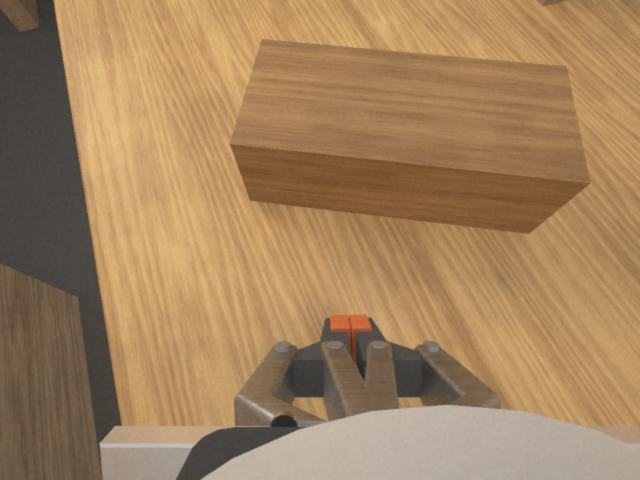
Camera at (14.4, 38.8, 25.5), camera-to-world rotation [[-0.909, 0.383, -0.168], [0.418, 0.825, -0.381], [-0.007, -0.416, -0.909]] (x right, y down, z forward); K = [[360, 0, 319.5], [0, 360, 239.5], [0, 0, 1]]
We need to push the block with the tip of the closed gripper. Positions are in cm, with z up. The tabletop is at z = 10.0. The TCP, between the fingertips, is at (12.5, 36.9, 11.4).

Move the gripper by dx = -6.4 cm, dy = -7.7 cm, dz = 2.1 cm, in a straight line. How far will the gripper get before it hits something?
About 5.5 cm

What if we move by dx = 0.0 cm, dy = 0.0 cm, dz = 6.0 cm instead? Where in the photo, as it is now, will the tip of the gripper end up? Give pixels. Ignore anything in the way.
(365, 284)

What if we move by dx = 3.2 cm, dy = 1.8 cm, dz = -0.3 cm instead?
(289, 416)
